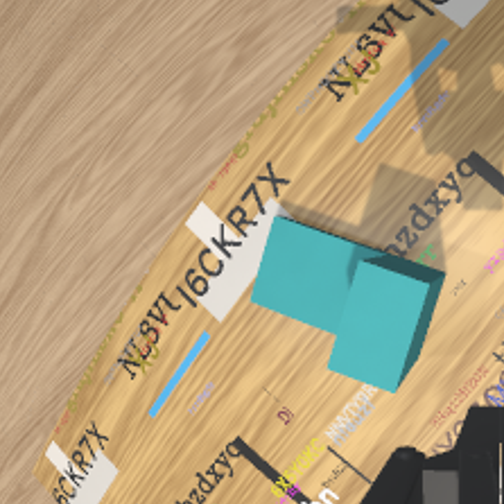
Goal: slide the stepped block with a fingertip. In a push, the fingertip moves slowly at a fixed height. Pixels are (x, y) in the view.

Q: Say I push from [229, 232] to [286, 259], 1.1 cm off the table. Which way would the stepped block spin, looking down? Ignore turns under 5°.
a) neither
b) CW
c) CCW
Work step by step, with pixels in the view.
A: In the view, it goes mostly right.
The center of mass is at [369, 303]. Projected to the push's height, it's at [376, 299].
The push's line passes through the center of mass.
Pushing right, through the center of mass, slides it with almost no turn.
Answer: a
